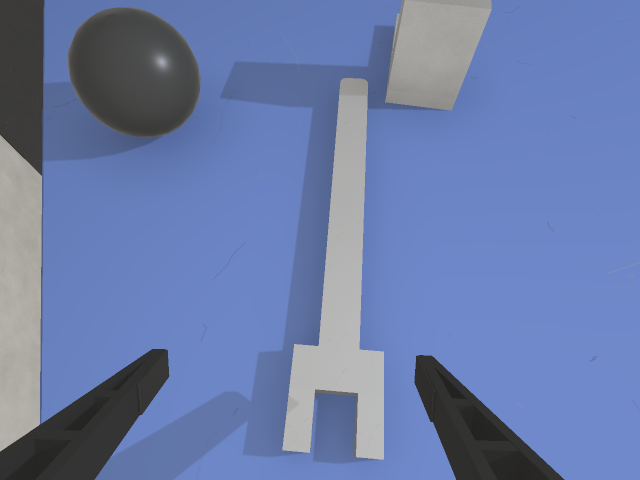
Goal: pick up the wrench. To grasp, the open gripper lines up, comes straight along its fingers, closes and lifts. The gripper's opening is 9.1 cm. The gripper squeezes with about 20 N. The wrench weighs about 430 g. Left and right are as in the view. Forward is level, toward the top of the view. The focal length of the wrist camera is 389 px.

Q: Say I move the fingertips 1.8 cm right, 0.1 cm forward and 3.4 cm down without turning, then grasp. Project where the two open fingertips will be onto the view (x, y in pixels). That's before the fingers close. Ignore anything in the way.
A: (234, 375) and (438, 380)

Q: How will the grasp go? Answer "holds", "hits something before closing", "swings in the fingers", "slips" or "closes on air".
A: swings in the fingers

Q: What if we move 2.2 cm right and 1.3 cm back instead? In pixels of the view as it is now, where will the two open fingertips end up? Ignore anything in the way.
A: (224, 401) and (481, 407)

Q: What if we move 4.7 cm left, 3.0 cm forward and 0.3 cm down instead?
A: (69, 288) and (290, 293)

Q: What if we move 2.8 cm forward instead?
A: (181, 292) and (407, 297)

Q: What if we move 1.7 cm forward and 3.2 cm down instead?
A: (199, 338) and (395, 343)

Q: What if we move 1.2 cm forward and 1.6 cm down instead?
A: (186, 341) and (403, 346)

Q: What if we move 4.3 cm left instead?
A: (53, 361) and (299, 367)

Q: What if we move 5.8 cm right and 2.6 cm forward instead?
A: (325, 295) and (552, 300)

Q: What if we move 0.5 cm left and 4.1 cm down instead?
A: (187, 380) and (384, 385)
